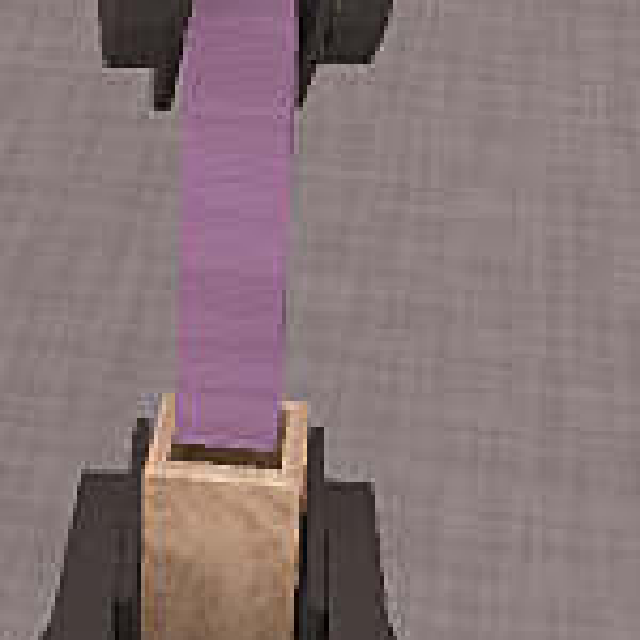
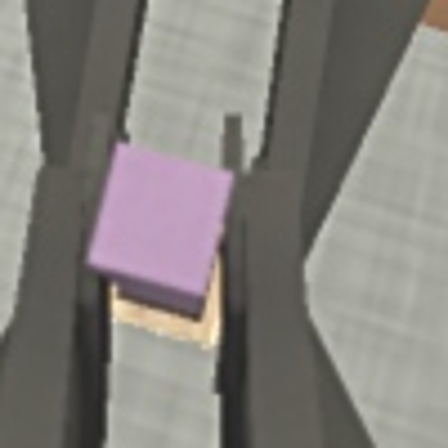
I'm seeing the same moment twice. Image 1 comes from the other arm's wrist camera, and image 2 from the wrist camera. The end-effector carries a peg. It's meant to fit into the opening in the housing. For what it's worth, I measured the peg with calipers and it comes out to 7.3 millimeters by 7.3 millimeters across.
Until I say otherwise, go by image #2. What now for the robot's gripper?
It's lined up and straight, so guide it straight in.
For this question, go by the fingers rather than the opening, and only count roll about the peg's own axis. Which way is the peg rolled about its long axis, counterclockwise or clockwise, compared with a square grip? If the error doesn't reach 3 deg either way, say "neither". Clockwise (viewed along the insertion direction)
clockwise
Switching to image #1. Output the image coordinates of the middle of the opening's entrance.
(229, 433)
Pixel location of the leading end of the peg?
(229, 419)
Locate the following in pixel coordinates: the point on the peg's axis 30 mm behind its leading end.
(243, 40)
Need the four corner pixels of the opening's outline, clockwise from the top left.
(181, 399), (289, 408), (280, 470), (167, 459)
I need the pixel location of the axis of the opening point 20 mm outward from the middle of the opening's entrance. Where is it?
(238, 188)
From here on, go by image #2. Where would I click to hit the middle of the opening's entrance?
(169, 264)
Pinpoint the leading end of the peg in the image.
(169, 262)
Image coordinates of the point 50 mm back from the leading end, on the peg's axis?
(163, 229)
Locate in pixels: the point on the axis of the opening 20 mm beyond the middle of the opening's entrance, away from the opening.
(167, 254)
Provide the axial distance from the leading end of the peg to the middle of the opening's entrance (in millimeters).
1 mm
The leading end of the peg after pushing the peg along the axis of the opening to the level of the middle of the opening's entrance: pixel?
(169, 263)
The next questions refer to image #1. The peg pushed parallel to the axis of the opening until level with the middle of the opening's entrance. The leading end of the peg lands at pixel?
(229, 434)
